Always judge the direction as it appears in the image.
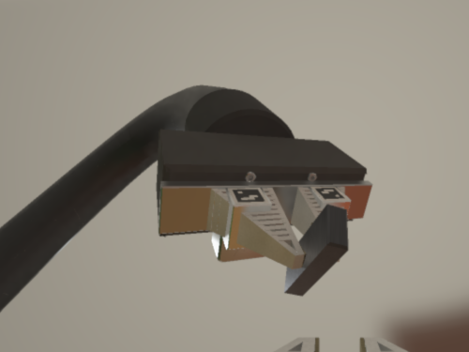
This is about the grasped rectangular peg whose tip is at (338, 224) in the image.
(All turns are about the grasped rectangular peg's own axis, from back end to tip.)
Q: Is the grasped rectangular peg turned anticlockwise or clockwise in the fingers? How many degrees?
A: 20° clockwise
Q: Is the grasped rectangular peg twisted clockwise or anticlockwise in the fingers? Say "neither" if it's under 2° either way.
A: clockwise
